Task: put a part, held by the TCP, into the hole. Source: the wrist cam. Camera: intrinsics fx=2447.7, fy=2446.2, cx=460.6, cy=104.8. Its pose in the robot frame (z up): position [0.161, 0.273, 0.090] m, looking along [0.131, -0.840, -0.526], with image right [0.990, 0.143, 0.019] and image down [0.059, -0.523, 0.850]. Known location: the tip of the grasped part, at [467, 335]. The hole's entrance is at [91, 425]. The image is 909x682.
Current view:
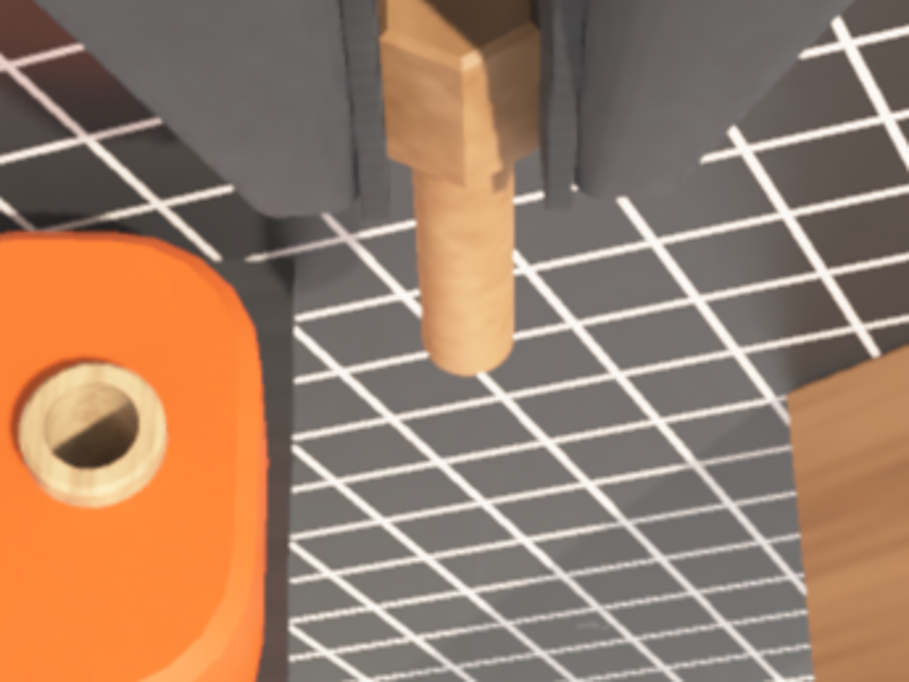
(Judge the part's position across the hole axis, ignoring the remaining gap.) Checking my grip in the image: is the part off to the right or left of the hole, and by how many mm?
Right, 25.3 mm
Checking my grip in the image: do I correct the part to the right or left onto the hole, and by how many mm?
Left, 25.3 mm
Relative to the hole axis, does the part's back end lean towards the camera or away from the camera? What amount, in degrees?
away, 5 degrees
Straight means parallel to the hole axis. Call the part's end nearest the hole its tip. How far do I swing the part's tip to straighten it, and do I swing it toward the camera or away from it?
5°, away from the camera
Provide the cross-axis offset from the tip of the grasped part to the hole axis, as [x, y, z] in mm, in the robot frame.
[-24.8, -2.6, 6.0]
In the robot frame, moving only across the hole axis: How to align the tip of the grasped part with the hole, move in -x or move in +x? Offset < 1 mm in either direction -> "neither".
-x
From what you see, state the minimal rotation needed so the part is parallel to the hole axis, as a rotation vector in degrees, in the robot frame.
[5, 0, -3]
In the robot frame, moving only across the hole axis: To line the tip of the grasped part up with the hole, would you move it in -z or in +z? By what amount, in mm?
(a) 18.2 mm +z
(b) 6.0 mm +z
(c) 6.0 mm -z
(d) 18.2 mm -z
b
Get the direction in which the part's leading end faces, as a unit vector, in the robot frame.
[0.16, -0.98, 0.08]
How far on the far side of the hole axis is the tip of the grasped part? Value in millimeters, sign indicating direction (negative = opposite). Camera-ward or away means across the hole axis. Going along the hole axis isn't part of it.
4.2
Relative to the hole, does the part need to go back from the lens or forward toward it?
Forward toward the lens, 4.2 mm.
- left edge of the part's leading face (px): [422, 339]
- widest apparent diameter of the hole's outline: 98 px
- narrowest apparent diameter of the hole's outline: 87 px
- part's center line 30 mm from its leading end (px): [459, 66]
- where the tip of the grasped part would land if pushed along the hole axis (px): [467, 344]
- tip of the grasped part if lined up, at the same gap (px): [89, 416]
